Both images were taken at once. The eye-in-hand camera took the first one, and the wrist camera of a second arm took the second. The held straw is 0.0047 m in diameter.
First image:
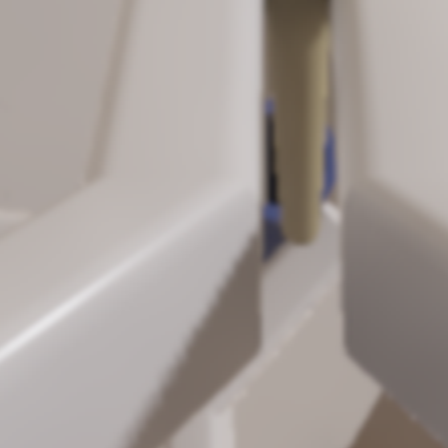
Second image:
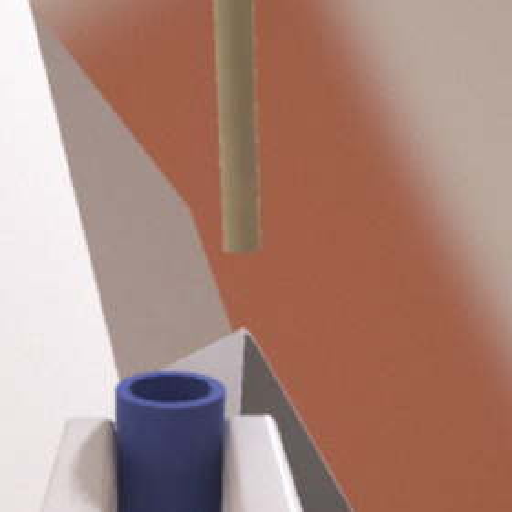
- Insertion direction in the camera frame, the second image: [0.00, 0.96, 0.29]
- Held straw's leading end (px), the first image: (300, 226)
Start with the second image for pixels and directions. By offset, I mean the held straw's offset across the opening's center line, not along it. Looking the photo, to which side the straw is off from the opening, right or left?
Right
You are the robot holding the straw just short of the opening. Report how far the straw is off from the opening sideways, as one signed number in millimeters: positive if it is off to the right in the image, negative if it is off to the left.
+9.6 mm
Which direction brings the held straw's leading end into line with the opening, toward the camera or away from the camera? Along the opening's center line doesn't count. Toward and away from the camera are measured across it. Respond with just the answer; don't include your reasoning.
Away
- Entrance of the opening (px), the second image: (170, 388)
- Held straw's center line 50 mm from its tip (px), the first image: (299, 143)
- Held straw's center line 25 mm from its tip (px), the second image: (235, 45)
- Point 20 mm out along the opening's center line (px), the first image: (291, 130)
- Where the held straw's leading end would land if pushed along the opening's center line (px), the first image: (286, 250)
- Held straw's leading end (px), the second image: (242, 249)
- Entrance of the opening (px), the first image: (279, 158)
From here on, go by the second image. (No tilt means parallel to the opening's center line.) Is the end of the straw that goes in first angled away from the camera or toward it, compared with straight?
away
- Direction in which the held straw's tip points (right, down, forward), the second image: [0.07, 0.94, 0.34]
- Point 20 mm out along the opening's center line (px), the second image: (171, 253)
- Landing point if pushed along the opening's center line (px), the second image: (237, 406)
